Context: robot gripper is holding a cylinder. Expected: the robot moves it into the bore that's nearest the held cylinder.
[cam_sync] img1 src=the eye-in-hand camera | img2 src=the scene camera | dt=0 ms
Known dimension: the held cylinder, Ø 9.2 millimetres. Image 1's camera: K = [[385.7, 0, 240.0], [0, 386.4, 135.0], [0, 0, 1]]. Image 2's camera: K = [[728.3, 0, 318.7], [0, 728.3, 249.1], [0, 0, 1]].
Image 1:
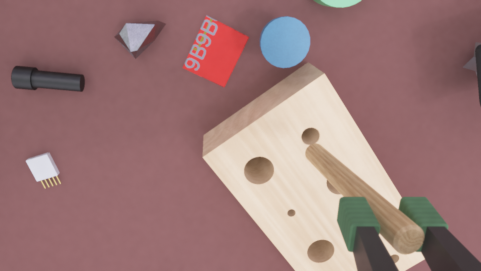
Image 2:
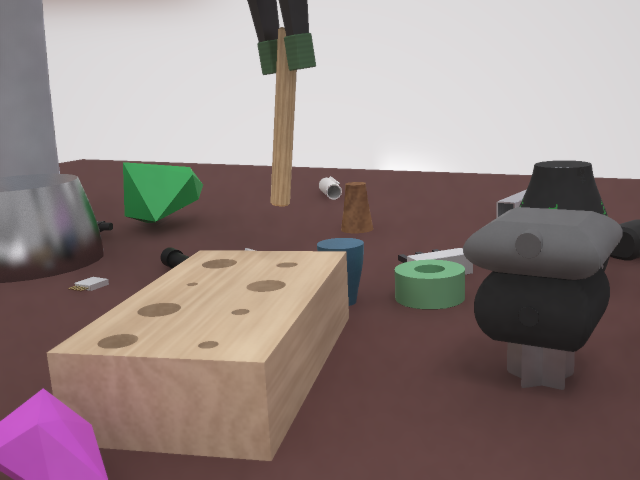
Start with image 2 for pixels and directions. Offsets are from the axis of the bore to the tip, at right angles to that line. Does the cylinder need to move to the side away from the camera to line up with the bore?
No
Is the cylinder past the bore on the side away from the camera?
Yes
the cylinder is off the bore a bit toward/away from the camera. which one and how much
away, 5.8 mm
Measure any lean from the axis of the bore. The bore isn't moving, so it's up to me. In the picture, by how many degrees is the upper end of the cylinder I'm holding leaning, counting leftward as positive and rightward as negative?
-6.3°
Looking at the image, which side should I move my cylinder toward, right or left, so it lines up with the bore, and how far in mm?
Right, 1.5 mm
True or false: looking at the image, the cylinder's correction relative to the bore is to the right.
True
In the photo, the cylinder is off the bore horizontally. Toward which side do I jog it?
The right side
